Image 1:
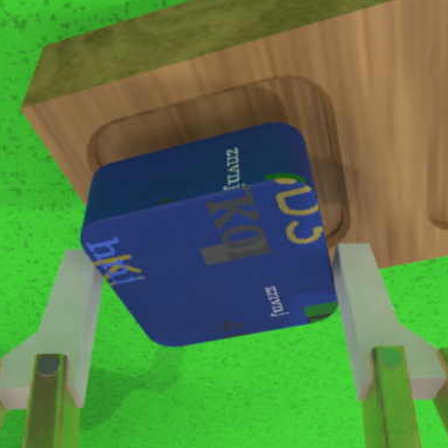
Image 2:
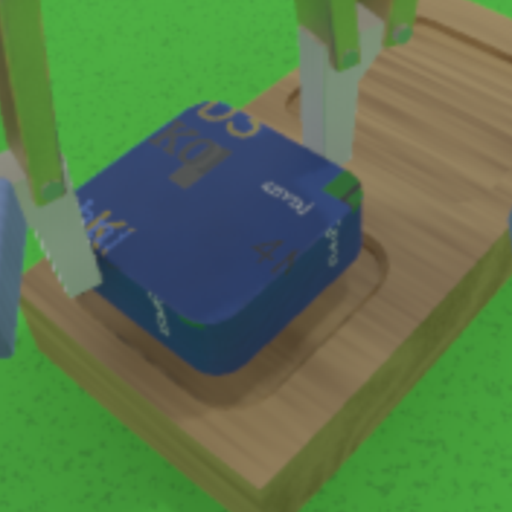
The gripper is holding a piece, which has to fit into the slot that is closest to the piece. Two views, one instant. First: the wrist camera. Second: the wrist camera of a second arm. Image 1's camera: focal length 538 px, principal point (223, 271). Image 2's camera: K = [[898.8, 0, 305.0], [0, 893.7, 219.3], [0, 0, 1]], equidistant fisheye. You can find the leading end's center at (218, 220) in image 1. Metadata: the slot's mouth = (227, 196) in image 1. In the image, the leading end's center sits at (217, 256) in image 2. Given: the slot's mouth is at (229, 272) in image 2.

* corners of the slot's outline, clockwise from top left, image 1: (78, 137), (319, 71), (348, 243), (165, 281)
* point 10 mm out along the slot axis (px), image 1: (229, 220)
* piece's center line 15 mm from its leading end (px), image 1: (219, 261)
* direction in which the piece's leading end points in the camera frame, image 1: [-0.02, -0.77, 0.64]
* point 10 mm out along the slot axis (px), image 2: (225, 247)
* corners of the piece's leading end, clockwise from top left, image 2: (66, 267), (215, 151), (371, 244), (220, 386)
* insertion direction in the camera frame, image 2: [0.03, 0.68, 0.73]
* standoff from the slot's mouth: 9.2 mm
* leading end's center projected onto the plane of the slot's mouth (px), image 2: (220, 279)
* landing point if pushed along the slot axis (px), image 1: (217, 198)
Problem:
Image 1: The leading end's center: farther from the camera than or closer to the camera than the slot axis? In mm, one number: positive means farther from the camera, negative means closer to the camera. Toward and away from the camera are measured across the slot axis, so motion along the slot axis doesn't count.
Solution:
0.6
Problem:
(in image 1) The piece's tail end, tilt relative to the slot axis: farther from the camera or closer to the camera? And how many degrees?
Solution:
0°
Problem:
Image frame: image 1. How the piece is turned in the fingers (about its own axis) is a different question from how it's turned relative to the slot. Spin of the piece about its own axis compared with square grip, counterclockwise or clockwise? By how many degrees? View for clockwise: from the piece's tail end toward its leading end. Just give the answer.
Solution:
16° counterclockwise
